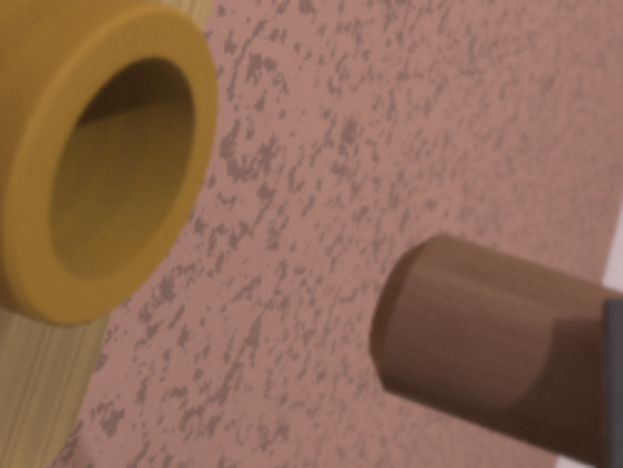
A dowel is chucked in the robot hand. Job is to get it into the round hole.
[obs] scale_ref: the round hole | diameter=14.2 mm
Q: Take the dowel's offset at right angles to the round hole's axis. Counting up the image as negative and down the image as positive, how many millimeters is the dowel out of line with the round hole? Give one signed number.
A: +2.9 mm
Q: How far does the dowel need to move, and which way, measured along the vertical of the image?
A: 2.9 mm toward the top
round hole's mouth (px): [128, 168]
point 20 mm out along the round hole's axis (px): [430, 269]
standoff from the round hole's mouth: 11.8 mm
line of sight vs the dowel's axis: 74 degrees
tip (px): [394, 303]
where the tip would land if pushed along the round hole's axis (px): [260, 257]
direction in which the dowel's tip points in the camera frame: [-0.94, -0.29, 0.20]
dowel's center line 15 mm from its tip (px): [574, 366]
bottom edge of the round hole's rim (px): [83, 279]
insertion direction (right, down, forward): [-0.94, -0.28, 0.20]
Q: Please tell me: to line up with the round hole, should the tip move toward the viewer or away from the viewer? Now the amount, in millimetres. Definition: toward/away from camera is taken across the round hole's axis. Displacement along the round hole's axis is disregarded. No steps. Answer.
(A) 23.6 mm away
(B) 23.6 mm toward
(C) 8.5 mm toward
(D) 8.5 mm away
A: B
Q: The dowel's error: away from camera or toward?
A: Away from the camera.
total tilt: 0 degrees
